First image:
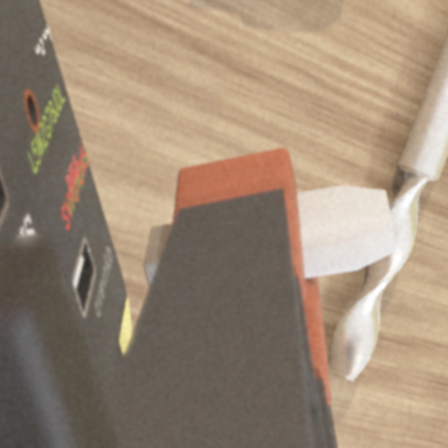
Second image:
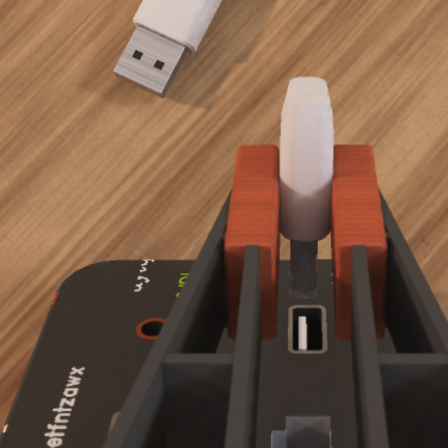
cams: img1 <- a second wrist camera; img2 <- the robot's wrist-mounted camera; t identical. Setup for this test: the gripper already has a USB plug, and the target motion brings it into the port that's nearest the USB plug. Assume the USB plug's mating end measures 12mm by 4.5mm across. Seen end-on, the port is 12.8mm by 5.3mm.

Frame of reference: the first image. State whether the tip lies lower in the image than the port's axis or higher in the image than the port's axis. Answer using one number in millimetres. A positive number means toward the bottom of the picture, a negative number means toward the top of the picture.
-0.8
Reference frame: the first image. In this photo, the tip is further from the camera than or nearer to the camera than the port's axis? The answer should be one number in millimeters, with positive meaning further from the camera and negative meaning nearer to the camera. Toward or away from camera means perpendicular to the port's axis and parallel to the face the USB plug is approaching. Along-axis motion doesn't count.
-0.2
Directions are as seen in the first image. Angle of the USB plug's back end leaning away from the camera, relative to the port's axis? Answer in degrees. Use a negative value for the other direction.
0
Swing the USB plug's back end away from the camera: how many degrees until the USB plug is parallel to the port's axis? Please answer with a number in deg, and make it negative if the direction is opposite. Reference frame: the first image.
0
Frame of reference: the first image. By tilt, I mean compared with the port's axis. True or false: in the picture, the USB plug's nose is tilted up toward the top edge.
True
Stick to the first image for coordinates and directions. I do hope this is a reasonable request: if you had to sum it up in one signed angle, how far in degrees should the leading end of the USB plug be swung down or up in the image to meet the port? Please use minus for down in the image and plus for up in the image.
-2°
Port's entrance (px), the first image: [84, 276]
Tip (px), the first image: [150, 258]
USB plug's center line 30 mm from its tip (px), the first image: [349, 226]
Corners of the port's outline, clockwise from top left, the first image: [85, 240], [94, 269], [83, 314], [73, 283]
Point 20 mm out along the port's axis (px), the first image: [214, 250]
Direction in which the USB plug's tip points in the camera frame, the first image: [-0.98, 0.17, 0.11]
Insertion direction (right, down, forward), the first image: [-0.97, 0.20, 0.10]
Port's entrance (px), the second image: [307, 328]
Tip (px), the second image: [302, 278]
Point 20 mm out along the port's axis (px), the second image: [306, 231]
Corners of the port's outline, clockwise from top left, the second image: [292, 307], [321, 307], [322, 350], [292, 350]
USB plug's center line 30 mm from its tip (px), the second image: [307, 123]
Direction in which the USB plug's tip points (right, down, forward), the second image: [-0.02, 0.92, 0.39]
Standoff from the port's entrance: 10.4 mm
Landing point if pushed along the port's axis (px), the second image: [303, 328]
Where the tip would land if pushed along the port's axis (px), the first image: [83, 271]
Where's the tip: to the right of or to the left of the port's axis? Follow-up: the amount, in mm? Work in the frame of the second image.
Left, 0.8 mm
